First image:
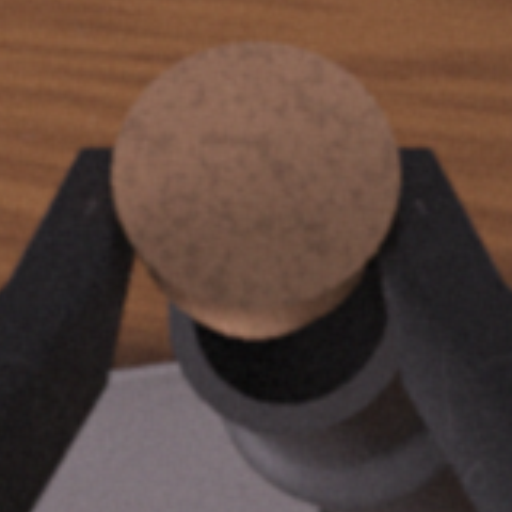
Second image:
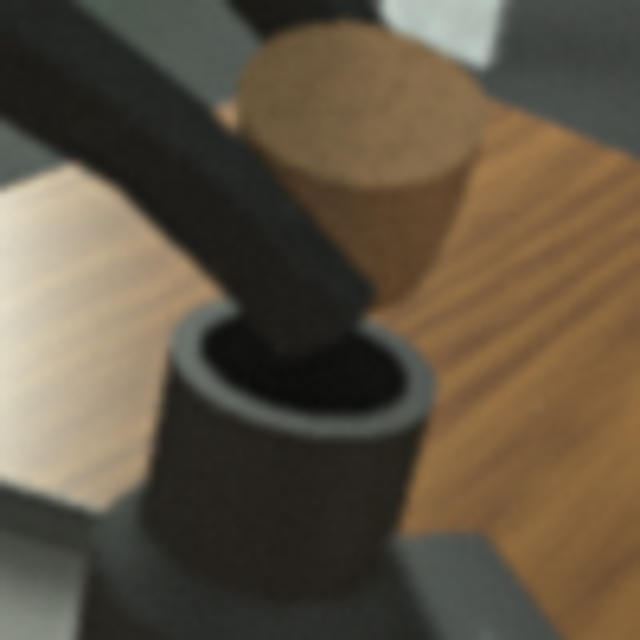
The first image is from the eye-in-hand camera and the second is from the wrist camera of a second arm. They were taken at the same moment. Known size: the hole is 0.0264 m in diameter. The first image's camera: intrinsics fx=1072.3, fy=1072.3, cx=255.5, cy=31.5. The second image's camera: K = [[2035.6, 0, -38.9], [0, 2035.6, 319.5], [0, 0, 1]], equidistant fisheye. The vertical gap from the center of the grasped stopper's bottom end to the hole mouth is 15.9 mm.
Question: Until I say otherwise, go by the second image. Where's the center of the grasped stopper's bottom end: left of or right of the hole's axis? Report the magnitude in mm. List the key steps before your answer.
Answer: Leading end at (340, 251), hole at (304, 361)
Gap along the axis ≈ 15.9 mm
Pushed straight in, it lands at (314, 368)
Its miss has a component of 11.7 px right
Scale that way ≈ 8.25 px/mm
Offset = 11.7 / 8.25 = 1.4 mm
Answer: Right, 1.4 mm
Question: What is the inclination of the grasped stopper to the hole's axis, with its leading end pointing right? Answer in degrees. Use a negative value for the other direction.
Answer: +3
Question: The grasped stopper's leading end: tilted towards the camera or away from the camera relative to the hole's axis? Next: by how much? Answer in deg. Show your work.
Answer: If it were straight, the grasped stopper would be seen about 65° from end-on
It's seen about 47° from end-on
Its tail end leans 65 - 47 = 18° towards the camera, so its leading end points away from the camera
Answer: Away, 18°
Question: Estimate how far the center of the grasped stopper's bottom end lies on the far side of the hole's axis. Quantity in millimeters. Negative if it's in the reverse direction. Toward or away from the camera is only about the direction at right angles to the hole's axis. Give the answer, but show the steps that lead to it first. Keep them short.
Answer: The second image: leading end at (340, 251), hole at (304, 361)
The first image: leading end at (255, 245), hole at (289, 296)
Let g be the gap along the axis, d the offset away from the second image's camera, and s the offset to the right in the second image
s ≈ 1.4 mm
In the second image it looks 13.4 mm out along the axis: 0.88 g + 0.48 d = 13.4
In the first image it looks -1.7 mm across the axis (down is positive): 0.83 d - 0.56 s = -1.7
Solving: g = 15.8 mm, d = -1.1 mm
Answer: -1.1
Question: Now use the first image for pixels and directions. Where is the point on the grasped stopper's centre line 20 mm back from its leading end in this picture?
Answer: (255, 177)
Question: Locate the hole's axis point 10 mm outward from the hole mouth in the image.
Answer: (264, 274)
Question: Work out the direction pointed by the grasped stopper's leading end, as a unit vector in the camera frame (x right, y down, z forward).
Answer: [0.00, 0.50, 0.86]
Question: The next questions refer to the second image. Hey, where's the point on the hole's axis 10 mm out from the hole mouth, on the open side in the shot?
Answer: (320, 289)
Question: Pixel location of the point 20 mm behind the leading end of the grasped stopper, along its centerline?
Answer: (359, 120)
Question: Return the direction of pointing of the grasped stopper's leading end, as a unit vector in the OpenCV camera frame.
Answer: [0.02, 0.70, 0.72]
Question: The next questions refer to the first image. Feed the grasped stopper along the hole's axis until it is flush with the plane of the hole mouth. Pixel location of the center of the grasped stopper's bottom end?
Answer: (295, 283)
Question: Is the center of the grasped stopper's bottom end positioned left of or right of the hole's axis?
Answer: Right
